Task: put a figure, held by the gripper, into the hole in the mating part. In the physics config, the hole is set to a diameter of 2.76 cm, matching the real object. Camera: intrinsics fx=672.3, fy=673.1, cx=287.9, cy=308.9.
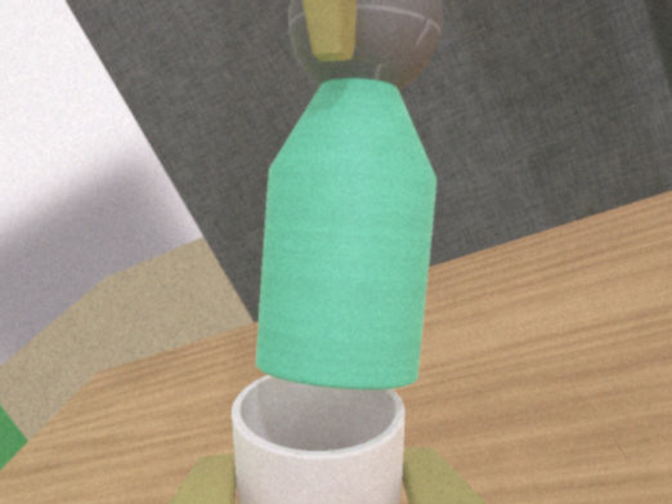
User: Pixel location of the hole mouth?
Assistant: (317, 405)
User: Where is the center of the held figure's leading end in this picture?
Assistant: (336, 371)
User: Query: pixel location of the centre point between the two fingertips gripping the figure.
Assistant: (363, 54)
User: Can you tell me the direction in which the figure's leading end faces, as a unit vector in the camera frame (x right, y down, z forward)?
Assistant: [-0.07, 0.99, 0.10]
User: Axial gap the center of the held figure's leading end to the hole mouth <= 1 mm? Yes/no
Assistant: no
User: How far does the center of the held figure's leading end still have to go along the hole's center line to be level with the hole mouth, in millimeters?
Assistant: 8.5 mm
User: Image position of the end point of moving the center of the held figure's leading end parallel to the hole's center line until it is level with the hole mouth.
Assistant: (336, 415)
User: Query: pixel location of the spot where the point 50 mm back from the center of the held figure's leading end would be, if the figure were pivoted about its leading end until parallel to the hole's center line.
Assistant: (336, 52)
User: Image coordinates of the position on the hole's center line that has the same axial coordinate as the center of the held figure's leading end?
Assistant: (317, 362)
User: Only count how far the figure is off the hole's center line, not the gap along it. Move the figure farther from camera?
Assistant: Yes
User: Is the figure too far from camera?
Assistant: No
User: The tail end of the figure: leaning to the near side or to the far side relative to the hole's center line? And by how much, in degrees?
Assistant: far side, 18 degrees
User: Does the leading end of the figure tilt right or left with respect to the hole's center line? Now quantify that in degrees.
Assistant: left, 5 degrees
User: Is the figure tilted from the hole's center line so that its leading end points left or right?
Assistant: left
